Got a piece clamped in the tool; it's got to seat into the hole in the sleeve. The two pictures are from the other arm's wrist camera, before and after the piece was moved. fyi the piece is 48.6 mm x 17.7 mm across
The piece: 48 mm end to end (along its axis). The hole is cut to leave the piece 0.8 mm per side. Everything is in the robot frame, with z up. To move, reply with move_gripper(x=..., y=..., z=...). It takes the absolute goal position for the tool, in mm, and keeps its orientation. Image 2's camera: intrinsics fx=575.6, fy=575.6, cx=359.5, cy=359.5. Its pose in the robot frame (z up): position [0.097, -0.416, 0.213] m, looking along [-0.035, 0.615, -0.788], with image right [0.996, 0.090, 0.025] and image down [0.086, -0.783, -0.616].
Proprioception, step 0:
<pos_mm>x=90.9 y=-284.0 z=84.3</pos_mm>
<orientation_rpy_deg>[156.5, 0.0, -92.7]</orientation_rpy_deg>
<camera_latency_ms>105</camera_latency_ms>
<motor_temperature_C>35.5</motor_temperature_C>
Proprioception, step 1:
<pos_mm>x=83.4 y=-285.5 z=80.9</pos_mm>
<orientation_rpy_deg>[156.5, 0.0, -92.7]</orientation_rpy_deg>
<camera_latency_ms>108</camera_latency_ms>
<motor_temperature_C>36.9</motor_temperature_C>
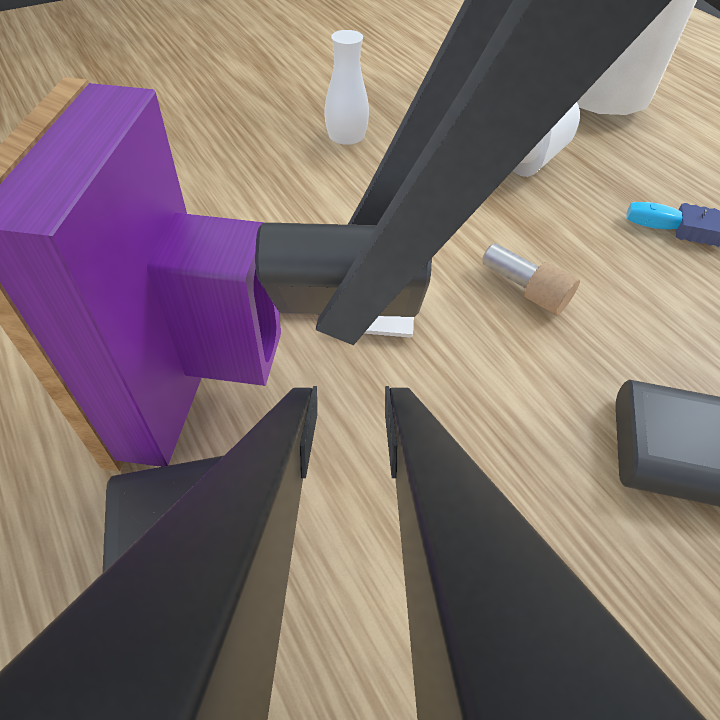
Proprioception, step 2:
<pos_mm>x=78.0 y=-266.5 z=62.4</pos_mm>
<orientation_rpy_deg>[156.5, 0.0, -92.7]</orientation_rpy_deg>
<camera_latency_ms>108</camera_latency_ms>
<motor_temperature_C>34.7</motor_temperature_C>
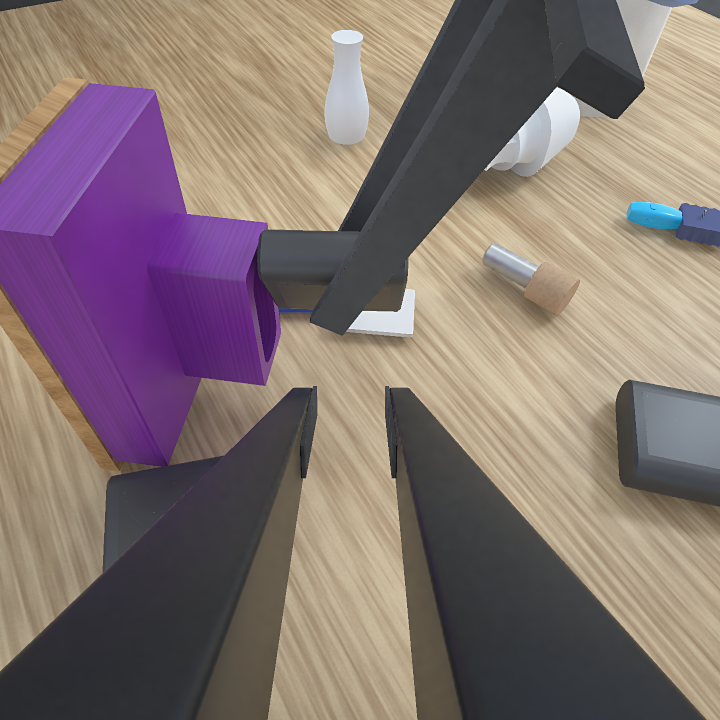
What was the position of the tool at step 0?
x=90.9 y=-284.0 z=84.3
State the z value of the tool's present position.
62.4 mm
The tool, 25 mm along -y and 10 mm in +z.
move_gripper(x=78.0, y=-291.5, z=72.4)
